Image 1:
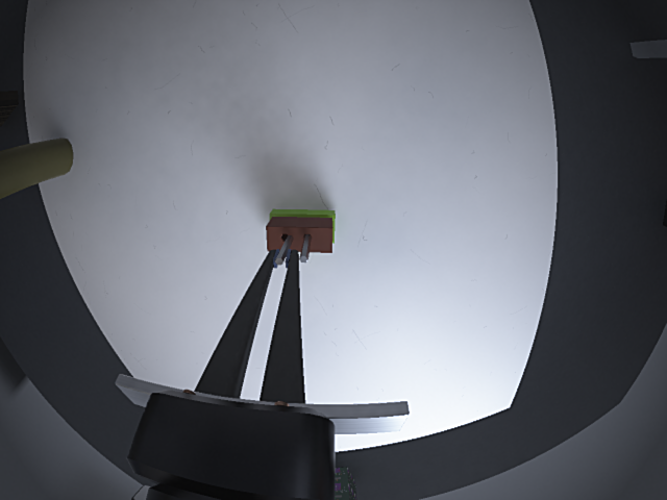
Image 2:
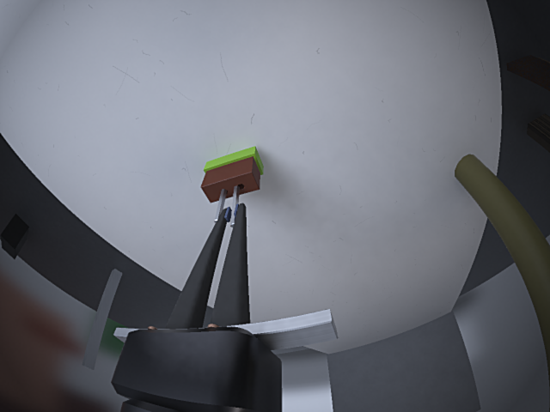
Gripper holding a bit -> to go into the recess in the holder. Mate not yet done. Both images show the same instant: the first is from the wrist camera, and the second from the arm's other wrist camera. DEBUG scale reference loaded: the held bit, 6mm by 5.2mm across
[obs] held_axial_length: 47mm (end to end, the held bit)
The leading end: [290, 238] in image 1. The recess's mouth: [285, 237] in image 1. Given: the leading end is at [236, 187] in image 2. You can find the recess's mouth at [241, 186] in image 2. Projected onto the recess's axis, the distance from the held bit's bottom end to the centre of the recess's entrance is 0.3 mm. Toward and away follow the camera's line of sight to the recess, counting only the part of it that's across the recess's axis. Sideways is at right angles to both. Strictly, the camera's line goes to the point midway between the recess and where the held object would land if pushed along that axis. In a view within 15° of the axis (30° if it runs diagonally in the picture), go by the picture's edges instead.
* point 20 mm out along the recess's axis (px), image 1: [281, 247]
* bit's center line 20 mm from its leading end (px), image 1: [286, 246]
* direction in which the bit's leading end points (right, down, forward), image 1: [0.00, -0.35, 0.94]
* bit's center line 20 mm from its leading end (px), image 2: [235, 202]
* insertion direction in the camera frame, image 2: [-0.03, -0.67, 0.75]
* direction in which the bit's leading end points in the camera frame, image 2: [-0.07, -0.69, 0.72]
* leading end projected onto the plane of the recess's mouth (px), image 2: [236, 187]
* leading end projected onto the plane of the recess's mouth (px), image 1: [290, 238]
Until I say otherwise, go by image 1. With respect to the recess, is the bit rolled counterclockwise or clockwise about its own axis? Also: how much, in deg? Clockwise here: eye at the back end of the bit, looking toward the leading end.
Unclear from this view: probably between 11 degrees clockwise and 24 degrees counterclockwise. A closer look or another angle would help.
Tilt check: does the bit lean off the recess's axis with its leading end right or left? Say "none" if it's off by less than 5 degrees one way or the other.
none
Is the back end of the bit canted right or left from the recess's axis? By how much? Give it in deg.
left, 2 degrees
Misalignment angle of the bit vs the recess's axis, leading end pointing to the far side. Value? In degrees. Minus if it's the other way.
+2
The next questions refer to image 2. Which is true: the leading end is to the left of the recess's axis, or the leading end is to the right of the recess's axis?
left
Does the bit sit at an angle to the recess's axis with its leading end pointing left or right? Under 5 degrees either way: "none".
none
